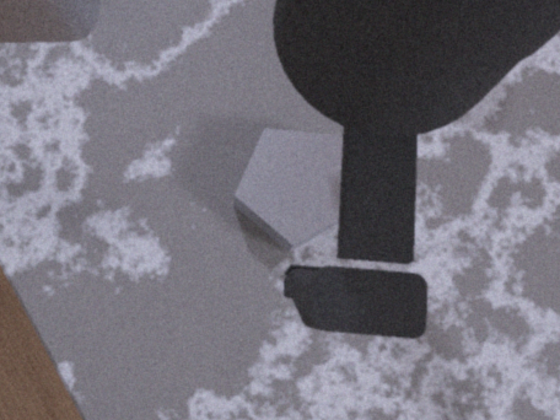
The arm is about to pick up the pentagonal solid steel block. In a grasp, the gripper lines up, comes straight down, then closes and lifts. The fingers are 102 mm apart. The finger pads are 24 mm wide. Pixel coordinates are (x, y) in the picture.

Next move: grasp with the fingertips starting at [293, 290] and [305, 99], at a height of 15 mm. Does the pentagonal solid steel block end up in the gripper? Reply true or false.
true
